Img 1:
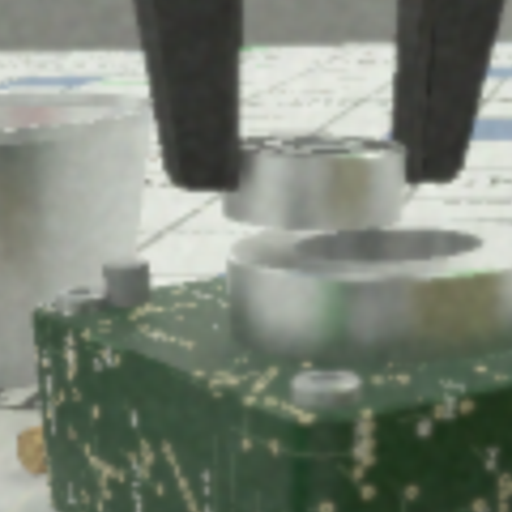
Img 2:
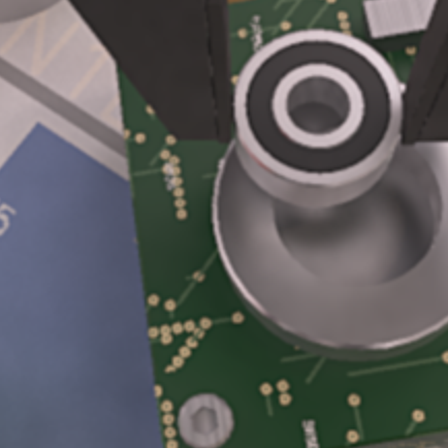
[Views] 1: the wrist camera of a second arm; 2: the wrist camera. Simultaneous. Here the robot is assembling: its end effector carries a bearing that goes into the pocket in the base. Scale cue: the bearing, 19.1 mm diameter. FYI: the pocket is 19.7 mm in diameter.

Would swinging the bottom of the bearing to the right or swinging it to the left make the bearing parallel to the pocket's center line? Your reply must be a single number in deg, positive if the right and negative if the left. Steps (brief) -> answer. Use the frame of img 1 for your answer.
Bottom at [312, 215]
10 mm back along its center line: [316, 115]
If it were straight, that would be at [310, 115]
The difference has a component of 5.2 px to the right
At about 9.71 px/mm, that's 5.2 / 9.71 = 0.5 mm
Its rear end leans asin(0.5 / 10) = 3° that way, so its bottom points to the left
Final answer: 3
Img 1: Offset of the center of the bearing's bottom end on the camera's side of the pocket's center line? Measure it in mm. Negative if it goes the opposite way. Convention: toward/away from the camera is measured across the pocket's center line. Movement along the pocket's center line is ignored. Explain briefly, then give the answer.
Img 1: bottom at [312, 215], pocket at [388, 243]
Img 2: bottom at [314, 129], pocket at [356, 203]
Let g be the gap along the axis, d the offset away from img 1's camera, and s the offset to the right in img 1
s ≈ -7.9 mm
In img 1 it looks 3.0 mm out along the axis: 0.99 g + 0.17 d = 3.0
In img 2 it looks 7.8 mm out along the axis: 0.32 g + 0.92 d - 0.24 s = 7.8
Solving: g = 2.1 mm, d = 5.7 mm
Final answer: -5.7
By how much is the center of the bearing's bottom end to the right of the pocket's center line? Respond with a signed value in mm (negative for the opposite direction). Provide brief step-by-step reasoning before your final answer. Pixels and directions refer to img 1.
Bottom at [312, 215], pocket at [388, 243]
Gap along the axis ≈ 2.1 mm
Pushed straight in, it lands at [312, 236]
Its miss has a component of 75.5 px to the left
Scale that way ≈ 9.56 px/mm
Offset = 75.5 / 9.56 = 7.9 mm
Final answer: -7.9
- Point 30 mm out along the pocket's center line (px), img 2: [373, 92]
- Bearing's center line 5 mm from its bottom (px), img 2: [316, 113]
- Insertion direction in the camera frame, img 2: [0.06, 0.38, 0.92]
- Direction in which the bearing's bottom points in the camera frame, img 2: [0.01, 0.37, 0.93]
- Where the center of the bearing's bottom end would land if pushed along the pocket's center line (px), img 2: [314, 136]
